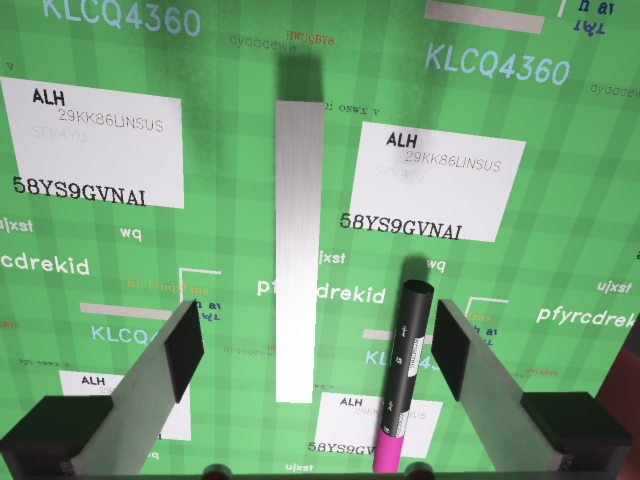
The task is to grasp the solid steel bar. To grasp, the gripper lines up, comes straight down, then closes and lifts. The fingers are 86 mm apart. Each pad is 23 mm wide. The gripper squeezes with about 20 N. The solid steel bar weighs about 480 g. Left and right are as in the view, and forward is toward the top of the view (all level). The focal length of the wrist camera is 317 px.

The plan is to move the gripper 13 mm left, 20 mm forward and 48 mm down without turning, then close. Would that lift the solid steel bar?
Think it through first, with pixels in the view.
Open fingertips: (203, 234) and (378, 233)
Their height above the table: 11 mm
Way in: clear.
The fingers overlap it by 9 mm from their tips.
Width at the pads: 20 mm
Once gripped, the pads press on it head-on.
Weight: about 480 g
Center of mass: (297, 269), 19 mm horizontally from the middle of where it's gripped
The pads can hold that.
Answer: Yes.

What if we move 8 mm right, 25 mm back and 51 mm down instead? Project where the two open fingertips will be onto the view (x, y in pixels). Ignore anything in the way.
(252, 310) and (409, 309)

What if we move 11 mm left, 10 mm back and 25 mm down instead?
(197, 313) and (388, 312)

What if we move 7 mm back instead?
(202, 343) and (430, 341)

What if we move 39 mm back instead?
(211, 408) and (421, 407)

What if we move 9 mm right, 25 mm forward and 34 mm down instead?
(240, 233) and (434, 232)

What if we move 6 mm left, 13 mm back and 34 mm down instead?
(216, 307) and (395, 306)
